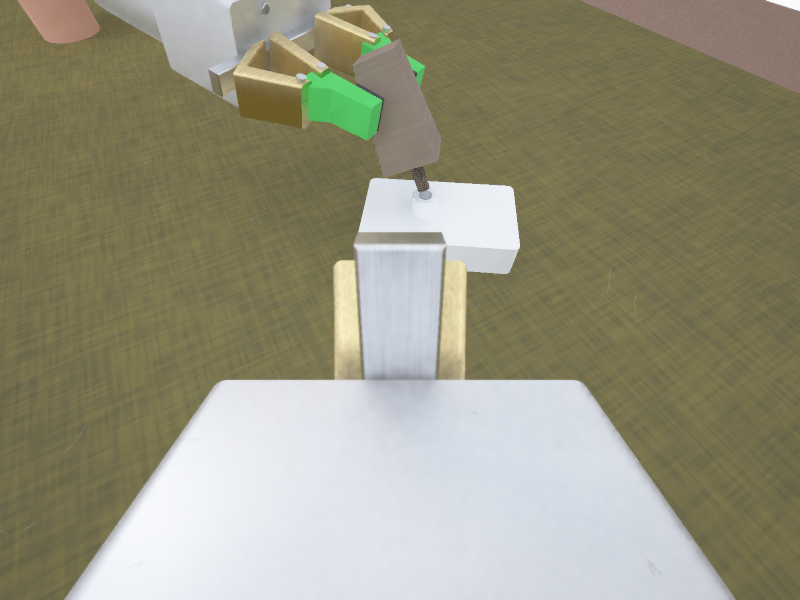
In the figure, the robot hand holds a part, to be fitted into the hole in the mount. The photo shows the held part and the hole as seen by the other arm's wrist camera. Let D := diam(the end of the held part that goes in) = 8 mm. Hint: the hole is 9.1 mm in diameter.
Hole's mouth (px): (425, 195)
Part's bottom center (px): (423, 189)
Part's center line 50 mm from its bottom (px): (395, 107)
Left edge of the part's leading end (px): (418, 190)
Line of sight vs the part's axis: 65 degrees
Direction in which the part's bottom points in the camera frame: [0.35, 0.69, 0.64]
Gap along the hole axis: 2.9 mm
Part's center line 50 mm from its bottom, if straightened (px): (428, 109)
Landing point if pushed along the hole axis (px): (423, 192)
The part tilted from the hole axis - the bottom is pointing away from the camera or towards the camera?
Towards
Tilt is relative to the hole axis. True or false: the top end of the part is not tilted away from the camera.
False
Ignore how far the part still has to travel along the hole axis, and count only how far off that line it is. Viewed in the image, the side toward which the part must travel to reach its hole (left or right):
Right
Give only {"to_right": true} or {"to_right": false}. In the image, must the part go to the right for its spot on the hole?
{"to_right": true}
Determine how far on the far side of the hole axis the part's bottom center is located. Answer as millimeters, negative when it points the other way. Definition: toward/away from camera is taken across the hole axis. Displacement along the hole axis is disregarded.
2.1
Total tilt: 24 degrees
